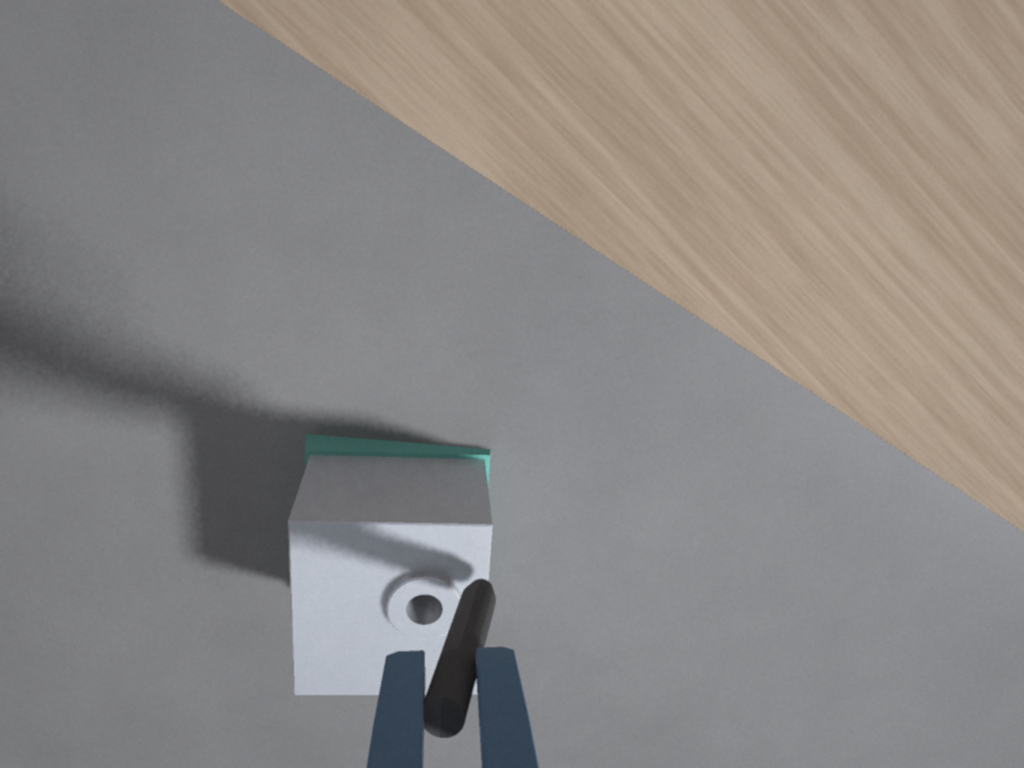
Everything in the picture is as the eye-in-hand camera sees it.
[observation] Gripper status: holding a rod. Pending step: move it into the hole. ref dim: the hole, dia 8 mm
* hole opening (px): (424, 609)
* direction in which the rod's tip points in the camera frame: [0.10, -0.21, 0.97]

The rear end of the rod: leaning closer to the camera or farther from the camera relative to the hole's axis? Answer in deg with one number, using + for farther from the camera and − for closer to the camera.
-8.8

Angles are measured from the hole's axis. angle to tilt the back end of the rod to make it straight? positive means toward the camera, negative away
-8.8°
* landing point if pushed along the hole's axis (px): (480, 582)
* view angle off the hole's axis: 36.4°
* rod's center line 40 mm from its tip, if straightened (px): (492, 730)
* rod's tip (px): (481, 589)

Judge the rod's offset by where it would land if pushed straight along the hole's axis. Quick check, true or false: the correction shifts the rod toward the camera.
False
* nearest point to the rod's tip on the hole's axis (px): (424, 617)
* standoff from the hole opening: 2.7 mm

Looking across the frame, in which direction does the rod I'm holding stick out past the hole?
To the right.

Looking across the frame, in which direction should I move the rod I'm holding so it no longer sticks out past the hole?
To the left.

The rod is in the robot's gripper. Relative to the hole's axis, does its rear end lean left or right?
left

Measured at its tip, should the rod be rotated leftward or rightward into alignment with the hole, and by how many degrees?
Leftward, 10.7°
